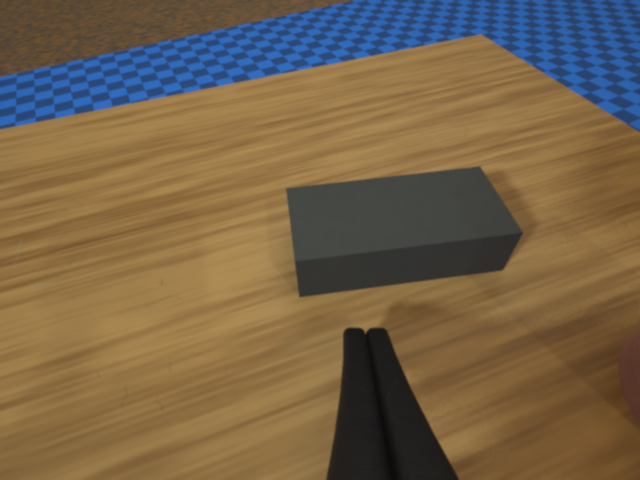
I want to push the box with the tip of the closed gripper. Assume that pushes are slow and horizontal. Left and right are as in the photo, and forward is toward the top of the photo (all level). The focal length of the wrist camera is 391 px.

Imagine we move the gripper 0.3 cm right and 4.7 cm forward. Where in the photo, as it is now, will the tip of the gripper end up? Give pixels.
(362, 238)

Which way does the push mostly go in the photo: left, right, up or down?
up

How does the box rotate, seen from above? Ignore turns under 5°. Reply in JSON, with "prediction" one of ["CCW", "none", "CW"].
{"prediction": "CW"}
